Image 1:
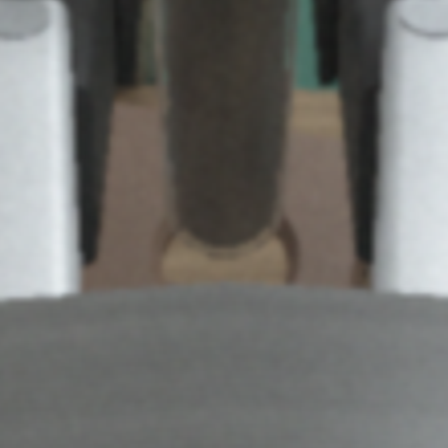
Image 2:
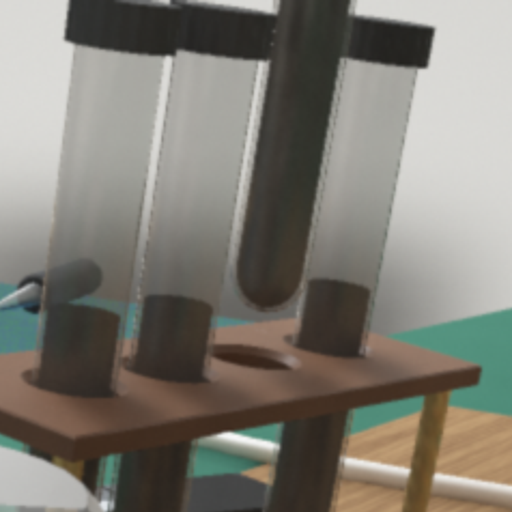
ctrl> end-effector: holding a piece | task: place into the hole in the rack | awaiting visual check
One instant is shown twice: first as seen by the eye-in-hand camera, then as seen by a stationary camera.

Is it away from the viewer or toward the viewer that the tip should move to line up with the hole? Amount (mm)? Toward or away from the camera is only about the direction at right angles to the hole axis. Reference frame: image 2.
0 mm

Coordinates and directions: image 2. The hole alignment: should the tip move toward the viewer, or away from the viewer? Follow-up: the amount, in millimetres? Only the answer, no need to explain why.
0 mm

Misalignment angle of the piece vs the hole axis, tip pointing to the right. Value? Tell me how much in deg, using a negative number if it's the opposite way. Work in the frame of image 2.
0

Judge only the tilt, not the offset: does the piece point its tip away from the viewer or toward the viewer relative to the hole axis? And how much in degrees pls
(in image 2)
0°

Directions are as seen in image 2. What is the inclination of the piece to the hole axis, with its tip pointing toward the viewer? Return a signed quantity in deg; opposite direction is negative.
0
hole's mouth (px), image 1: (225, 255)
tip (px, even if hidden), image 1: (224, 224)
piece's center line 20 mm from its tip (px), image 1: (225, 139)
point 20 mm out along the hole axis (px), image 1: (225, 175)
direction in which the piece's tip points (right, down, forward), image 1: [-0.03, 0.64, 0.77]
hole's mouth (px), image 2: (252, 356)
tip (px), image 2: (262, 310)
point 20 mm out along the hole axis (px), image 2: (270, 252)
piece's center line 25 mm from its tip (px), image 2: (285, 176)
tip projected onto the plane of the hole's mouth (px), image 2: (254, 357)
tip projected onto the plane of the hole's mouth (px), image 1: (224, 258)
